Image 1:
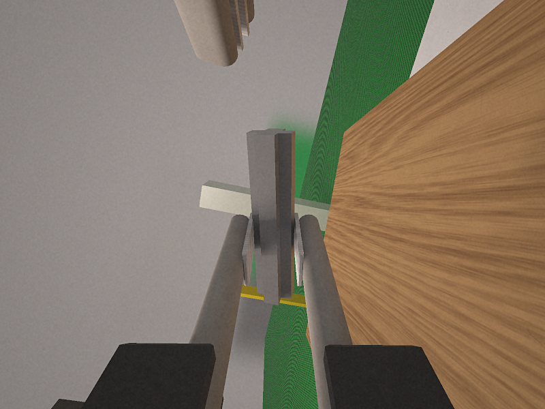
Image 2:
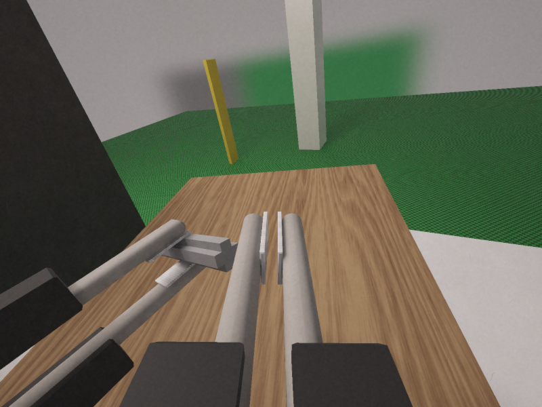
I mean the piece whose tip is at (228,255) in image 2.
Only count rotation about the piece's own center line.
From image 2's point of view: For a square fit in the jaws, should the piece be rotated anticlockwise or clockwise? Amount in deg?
Anticlockwise, 14°
